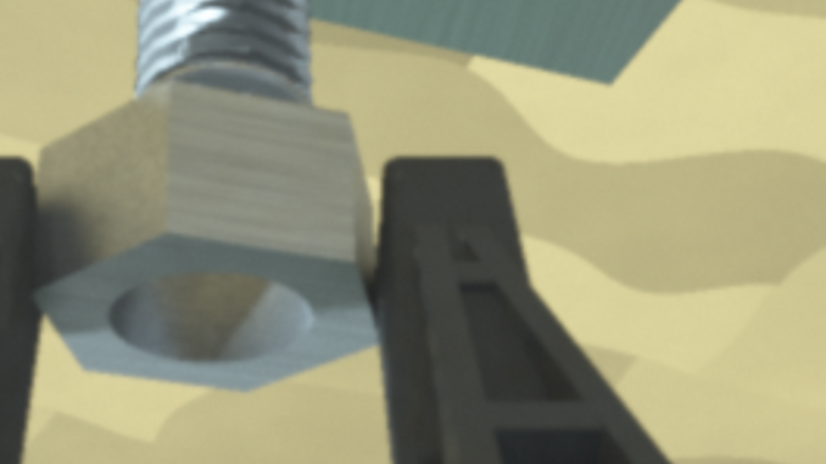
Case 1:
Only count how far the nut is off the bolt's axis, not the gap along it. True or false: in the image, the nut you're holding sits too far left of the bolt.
True
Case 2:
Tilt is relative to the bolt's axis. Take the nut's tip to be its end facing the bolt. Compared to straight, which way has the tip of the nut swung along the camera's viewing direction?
Toward the camera
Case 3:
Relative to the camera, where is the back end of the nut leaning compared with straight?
Away from the camera
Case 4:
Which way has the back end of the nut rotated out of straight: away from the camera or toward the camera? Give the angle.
Away from the camera, 4°
